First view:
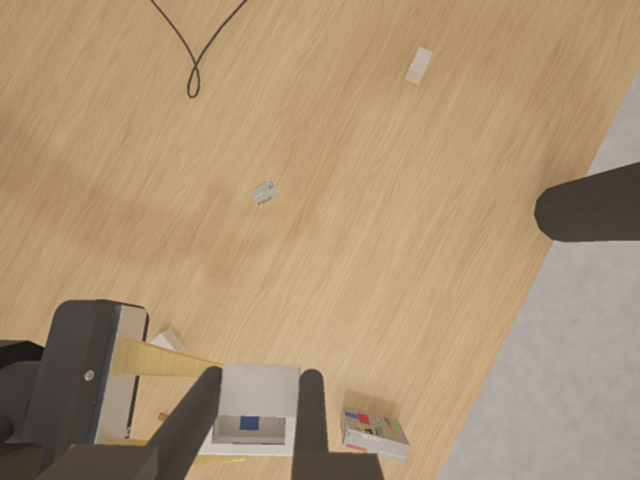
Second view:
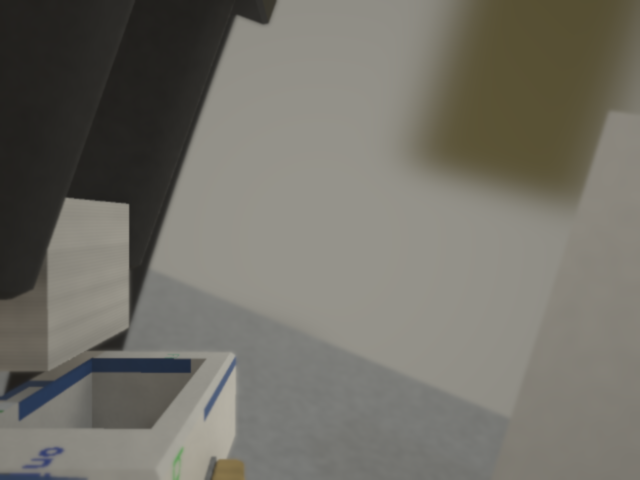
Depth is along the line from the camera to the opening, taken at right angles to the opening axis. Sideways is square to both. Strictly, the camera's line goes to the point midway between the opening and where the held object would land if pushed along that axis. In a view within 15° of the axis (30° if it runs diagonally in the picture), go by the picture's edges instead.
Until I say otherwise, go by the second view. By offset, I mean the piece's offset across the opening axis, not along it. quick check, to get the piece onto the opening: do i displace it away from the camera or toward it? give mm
toward the camera, 14 mm

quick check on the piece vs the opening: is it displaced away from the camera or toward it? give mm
away from the camera, 14 mm

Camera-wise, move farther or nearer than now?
Nearer

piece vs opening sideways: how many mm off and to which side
11 mm, left

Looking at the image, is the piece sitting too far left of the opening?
Yes
